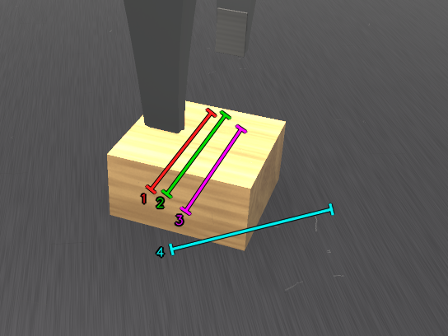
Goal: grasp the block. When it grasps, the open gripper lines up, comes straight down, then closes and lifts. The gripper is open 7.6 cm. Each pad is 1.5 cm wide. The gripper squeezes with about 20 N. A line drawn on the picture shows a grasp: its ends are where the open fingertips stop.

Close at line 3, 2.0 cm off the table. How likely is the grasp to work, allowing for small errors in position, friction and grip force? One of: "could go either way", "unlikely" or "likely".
likely
